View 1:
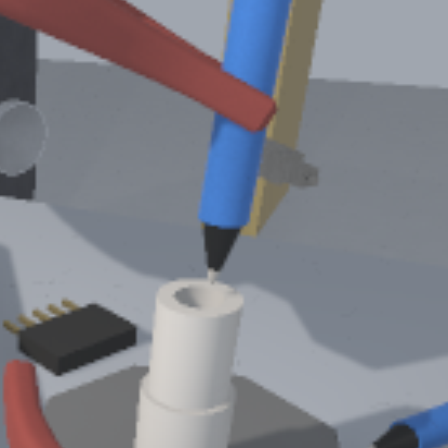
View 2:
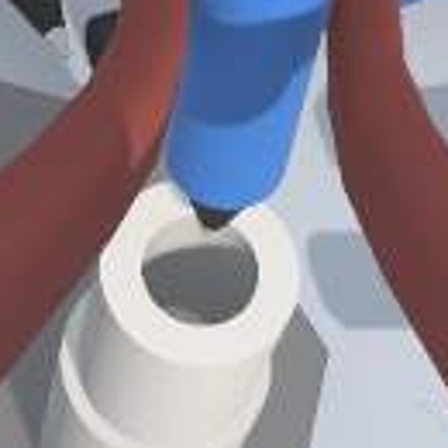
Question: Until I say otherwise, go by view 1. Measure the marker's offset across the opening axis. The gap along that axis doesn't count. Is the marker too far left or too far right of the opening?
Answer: right
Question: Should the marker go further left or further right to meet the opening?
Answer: left
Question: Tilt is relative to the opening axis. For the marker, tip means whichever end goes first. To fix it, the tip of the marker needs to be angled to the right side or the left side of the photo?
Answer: It needs to be angled to the right side.
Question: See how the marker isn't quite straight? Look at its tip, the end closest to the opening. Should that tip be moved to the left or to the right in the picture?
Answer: Right
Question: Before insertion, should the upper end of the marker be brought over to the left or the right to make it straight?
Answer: left
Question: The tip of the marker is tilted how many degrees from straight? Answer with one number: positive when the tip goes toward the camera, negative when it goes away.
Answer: +3.8°
